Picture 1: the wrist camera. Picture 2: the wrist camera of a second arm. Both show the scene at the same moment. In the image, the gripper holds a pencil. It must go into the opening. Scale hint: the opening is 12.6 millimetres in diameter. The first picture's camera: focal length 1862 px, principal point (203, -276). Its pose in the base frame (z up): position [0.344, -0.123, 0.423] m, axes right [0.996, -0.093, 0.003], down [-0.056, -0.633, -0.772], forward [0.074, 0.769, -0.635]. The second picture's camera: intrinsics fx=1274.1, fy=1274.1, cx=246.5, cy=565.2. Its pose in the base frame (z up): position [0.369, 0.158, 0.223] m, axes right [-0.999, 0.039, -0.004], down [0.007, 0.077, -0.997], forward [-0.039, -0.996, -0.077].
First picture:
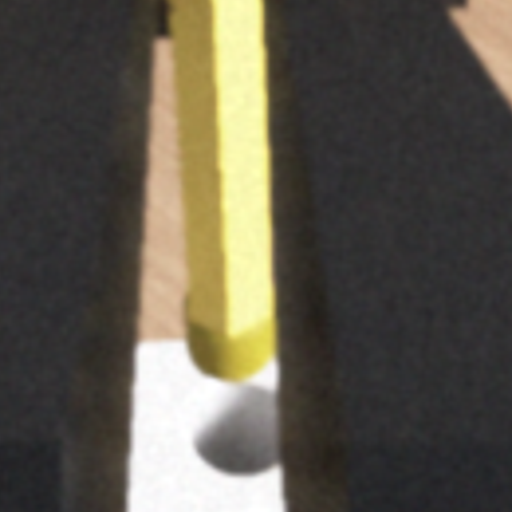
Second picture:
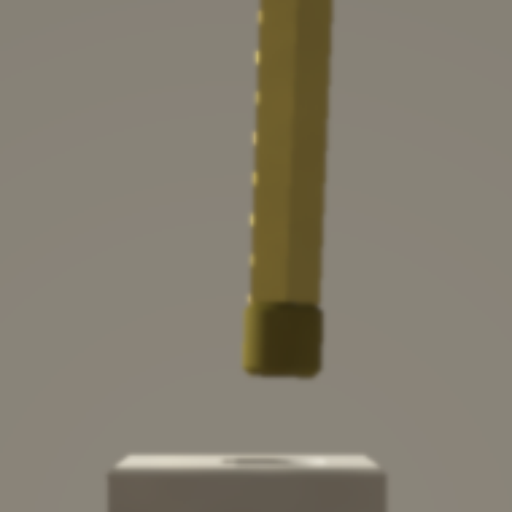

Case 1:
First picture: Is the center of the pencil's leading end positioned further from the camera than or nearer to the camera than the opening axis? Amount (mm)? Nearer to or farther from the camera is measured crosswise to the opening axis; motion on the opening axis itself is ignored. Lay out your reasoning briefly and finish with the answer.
The first picture: leading end at (230, 351), opening at (240, 424)
The second picture: leading end at (281, 376), opening at (272, 461)
Let g be the gap along the axis, d the offset away from the first picture's camera, and s the offset to the right in the first picture
s ≈ -1.2 mm
In the first picture it looks 7.8 mm out along the axis: 0.56 g + 0.83 d = 7.8
In the second picture it looks 10.7 mm out along the axis: 1.0 g - 0.07 d = 10.7
Solving: g = 10.8 mm, d = 2.1 mm
Final answer: Further, 2.1 mm

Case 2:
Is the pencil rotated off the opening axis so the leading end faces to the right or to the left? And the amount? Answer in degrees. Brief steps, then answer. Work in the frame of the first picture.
Leading end at (230, 351)
50 mm back along its center line: (215, 28)
If it were straight, that would be at (232, 32)
The difference has a component of 17.5 px to the left
At about 10.22 px/mm, that's 17.5 / 10.22 = 1.7 mm
Its rear end leans asin(1.7 / 50) = 2° that way, so its leading end points to the right
Final answer: Right, 2 degrees

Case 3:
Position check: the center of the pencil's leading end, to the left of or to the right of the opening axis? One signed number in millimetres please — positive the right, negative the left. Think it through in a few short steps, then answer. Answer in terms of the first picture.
Leading end at (230, 351), opening at (240, 424)
Gap along the axis ≈ 10.9 mm
Pushed straight in, it lands at (230, 409)
Its miss has a component of 10.6 px to the left
Scale that way ≈ 8.61 px/mm
Offset = 10.6 / 8.61 = 1.2 mm
Final answer: -1.2
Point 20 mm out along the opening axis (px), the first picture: (241, 315)
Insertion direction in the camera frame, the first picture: [0.00, 0.82, 0.58]
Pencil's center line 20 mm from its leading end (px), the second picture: (287, 215)
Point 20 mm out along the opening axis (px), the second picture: (273, 305)
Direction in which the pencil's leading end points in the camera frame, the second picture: [-0.03, 0.99, 0.16]
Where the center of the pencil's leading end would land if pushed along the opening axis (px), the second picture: (281, 462)
